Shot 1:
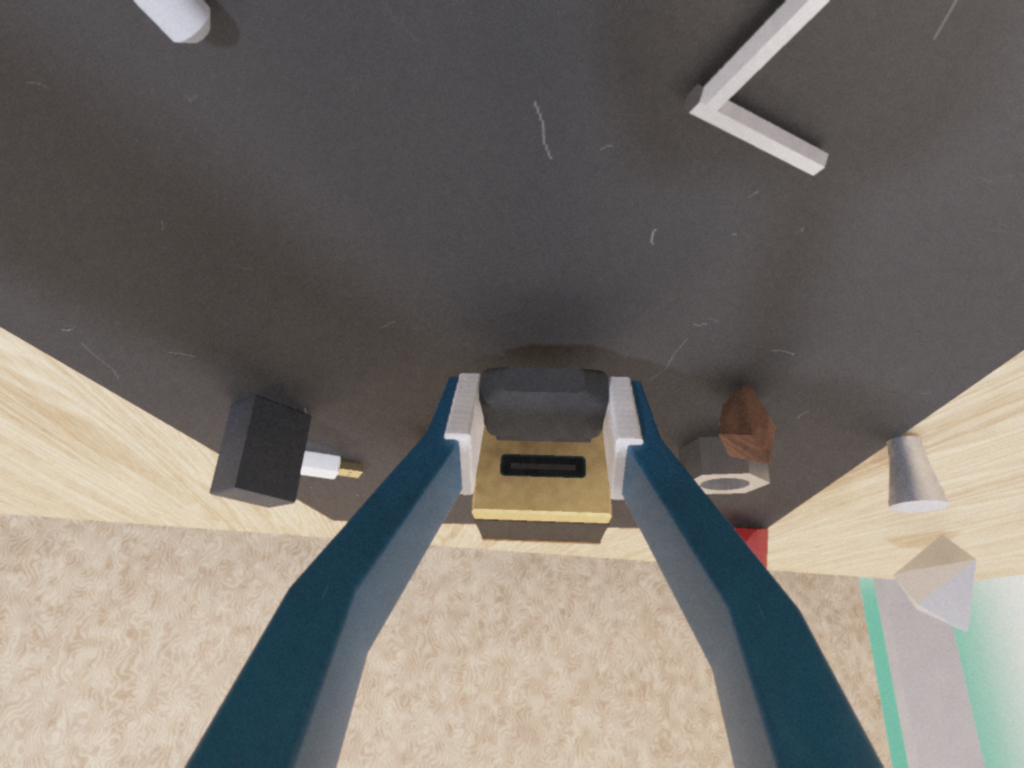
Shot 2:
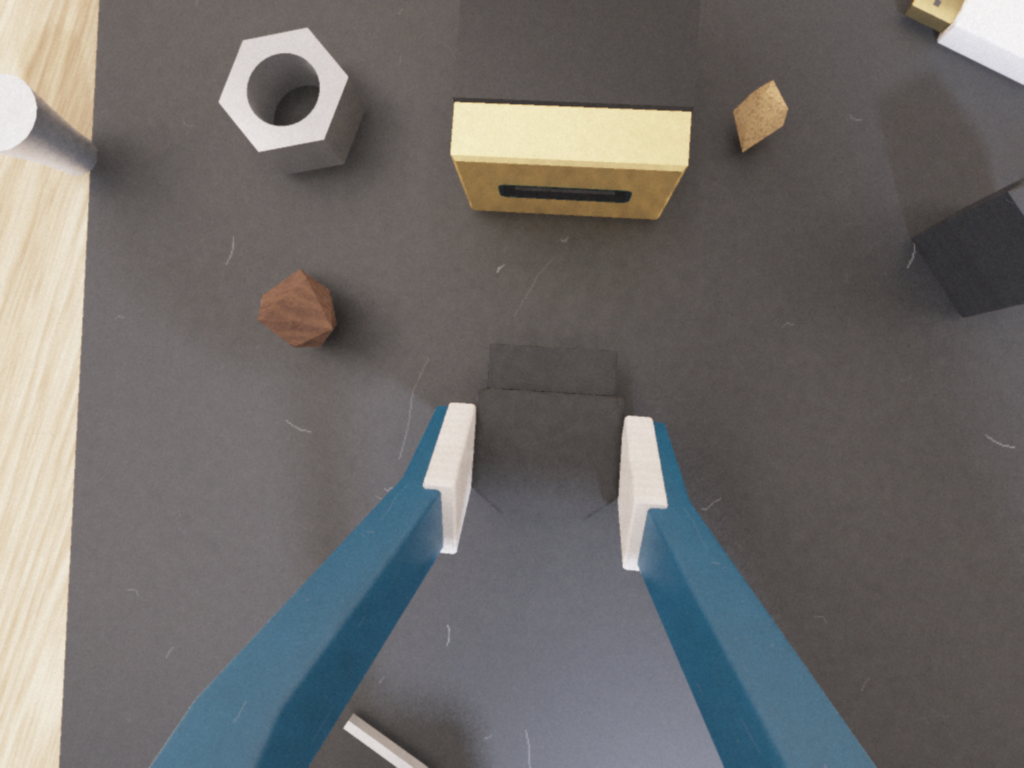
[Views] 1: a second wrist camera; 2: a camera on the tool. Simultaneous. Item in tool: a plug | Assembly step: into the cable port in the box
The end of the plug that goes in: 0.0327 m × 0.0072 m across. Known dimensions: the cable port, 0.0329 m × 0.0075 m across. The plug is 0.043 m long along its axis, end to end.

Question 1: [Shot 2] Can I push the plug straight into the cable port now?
Yes. It's lined up and straight, so push it straight in.
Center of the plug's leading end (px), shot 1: (543, 431)
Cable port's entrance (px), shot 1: (543, 465)
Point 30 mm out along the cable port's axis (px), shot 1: (543, 441)
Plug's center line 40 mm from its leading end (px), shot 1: (543, 384)
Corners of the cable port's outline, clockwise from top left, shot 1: (502, 455), (583, 458), (583, 476), (501, 473)
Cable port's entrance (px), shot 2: (564, 193)
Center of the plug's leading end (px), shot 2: (553, 348)
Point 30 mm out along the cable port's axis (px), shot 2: (556, 306)
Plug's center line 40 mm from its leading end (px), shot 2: (543, 502)
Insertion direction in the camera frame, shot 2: [0.07, -1.00, 0.04]
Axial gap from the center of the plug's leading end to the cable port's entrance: 40.9 mm
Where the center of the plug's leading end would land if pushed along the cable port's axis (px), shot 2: (564, 193)
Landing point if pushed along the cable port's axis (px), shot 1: (543, 465)

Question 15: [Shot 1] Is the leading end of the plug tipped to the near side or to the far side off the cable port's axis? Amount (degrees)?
0°

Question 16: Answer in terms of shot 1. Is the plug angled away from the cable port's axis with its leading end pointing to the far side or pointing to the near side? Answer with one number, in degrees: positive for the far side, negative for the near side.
0
